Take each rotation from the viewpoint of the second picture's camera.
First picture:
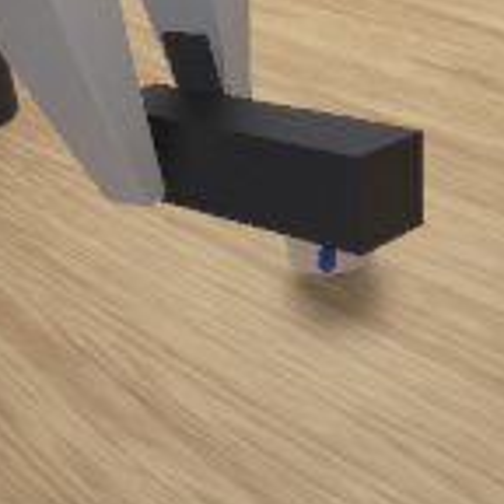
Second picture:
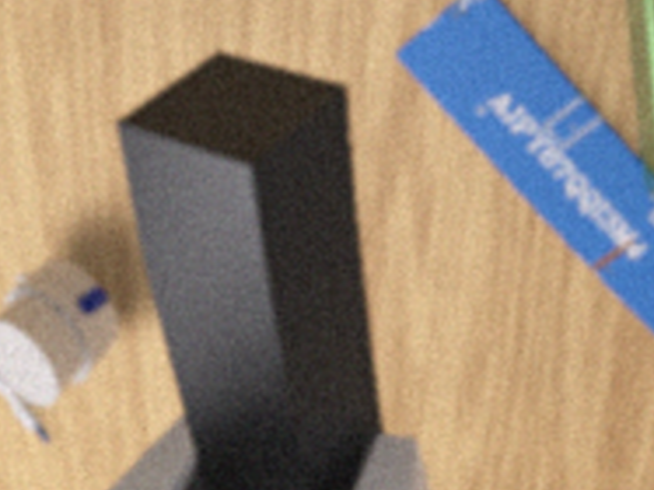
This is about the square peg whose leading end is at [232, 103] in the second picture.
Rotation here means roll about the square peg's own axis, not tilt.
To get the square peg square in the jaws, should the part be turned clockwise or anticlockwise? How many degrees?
Anticlockwise, 14 deg

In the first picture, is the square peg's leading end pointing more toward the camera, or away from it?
Toward
